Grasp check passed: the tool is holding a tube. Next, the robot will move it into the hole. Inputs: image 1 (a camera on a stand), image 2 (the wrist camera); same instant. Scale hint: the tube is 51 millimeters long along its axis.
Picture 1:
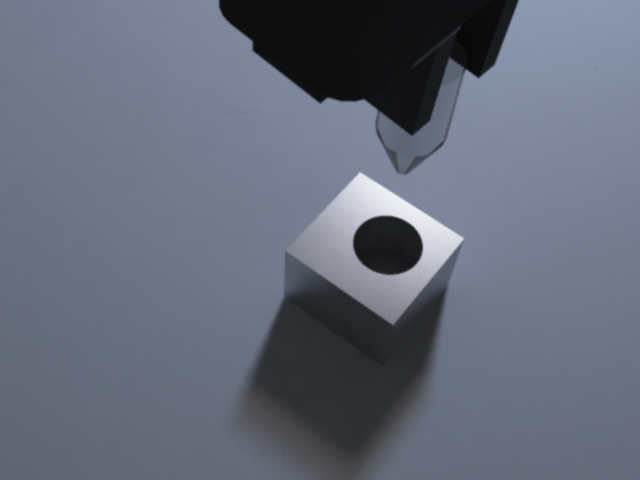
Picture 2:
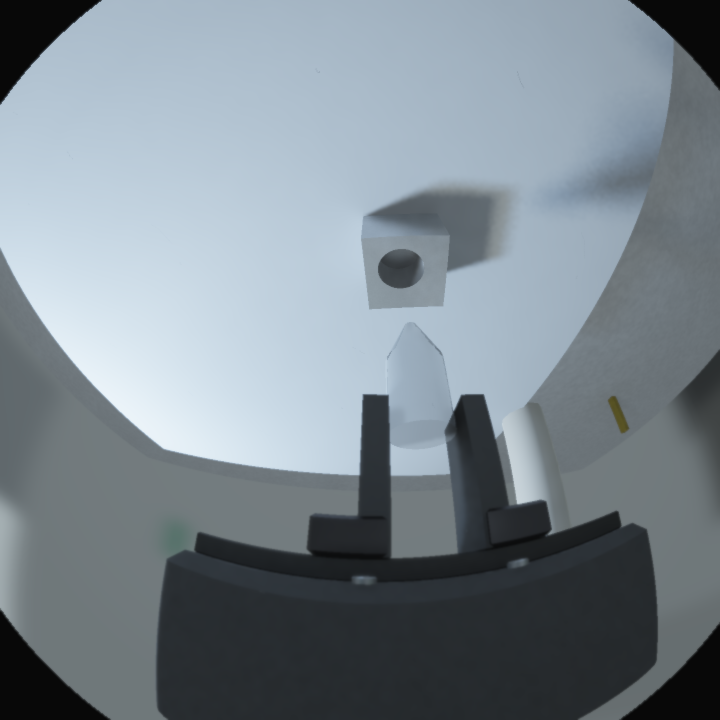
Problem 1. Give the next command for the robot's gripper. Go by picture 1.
It's lined up and straight, so push it straight in.
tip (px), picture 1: (402, 167)
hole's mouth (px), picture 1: (387, 244)
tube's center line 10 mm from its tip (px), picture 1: (407, 148)
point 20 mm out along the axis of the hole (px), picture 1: (394, 214)
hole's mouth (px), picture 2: (401, 269)
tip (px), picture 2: (410, 326)
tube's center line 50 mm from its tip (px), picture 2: (421, 433)
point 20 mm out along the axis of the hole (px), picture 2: (404, 289)
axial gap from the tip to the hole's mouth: 47.5 mm
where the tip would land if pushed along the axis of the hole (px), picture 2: (402, 269)
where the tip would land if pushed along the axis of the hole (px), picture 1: (386, 245)
